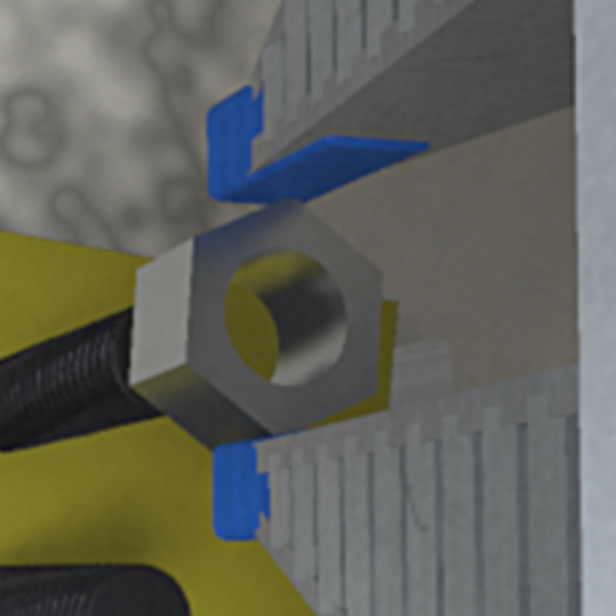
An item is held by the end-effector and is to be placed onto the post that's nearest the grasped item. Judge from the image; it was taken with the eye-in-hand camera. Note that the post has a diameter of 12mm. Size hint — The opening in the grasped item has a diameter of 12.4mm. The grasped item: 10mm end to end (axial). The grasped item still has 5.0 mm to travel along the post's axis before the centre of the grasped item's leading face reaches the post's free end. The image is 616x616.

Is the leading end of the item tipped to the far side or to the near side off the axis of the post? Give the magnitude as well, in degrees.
Near side, 1°

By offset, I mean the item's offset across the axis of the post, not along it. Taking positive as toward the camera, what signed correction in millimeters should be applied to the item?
+3.1 mm

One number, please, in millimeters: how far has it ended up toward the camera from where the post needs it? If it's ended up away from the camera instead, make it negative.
-3.1 mm

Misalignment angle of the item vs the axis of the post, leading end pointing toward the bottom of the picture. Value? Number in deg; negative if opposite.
3

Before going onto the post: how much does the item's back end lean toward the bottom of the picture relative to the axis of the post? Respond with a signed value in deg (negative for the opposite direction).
-3
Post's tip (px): [166, 355]
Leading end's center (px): [222, 343]
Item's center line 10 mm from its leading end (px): [285, 317]
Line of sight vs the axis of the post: 31°
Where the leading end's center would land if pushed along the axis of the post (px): [194, 351]
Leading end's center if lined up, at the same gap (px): [193, 347]
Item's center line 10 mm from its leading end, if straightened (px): [284, 324]
